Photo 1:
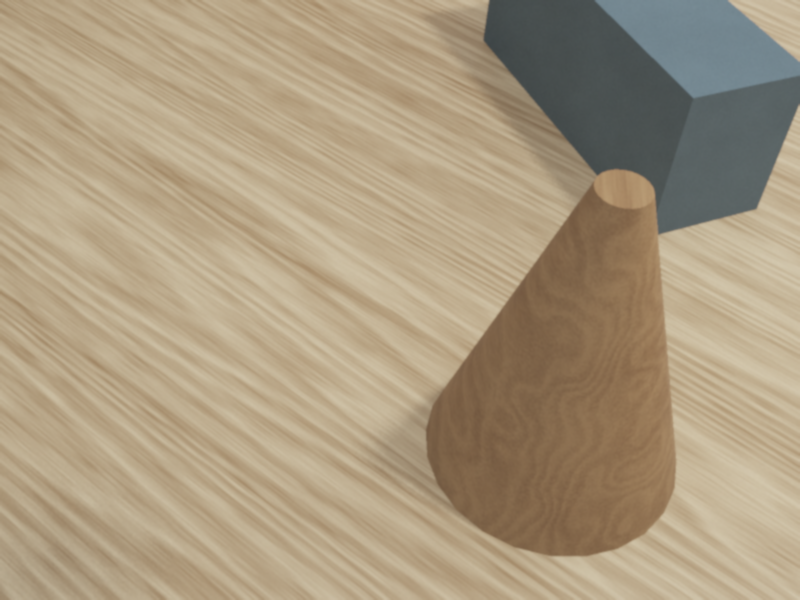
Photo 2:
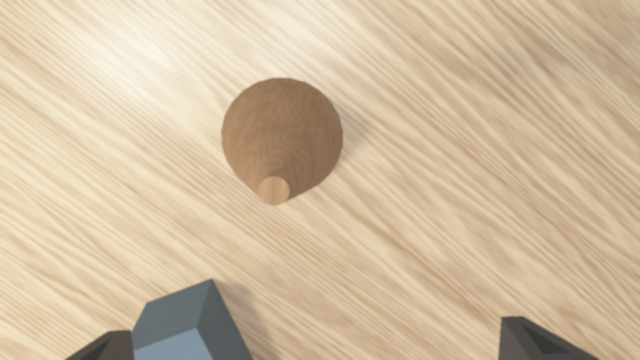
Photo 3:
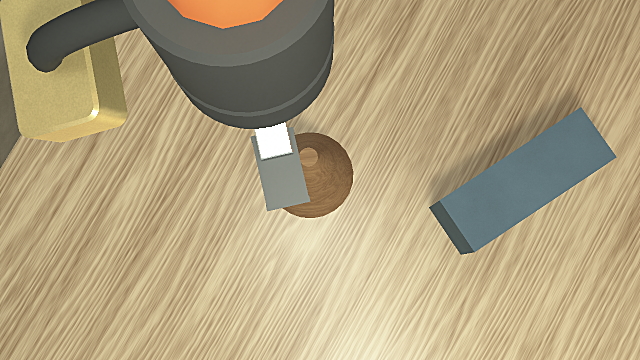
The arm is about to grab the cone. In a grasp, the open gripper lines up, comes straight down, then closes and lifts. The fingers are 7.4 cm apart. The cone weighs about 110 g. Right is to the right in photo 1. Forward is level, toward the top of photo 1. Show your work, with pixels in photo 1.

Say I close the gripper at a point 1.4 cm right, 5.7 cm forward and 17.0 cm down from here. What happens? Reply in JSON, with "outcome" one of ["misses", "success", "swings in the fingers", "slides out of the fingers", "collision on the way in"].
Open fingertips: (441, 144) and (712, 150)
Their height above the table: 8.2 cm
Way in: clear.
Between the pads: nothing. They close 2.0 cm to the side of it.
Answer: {"outcome": "misses"}
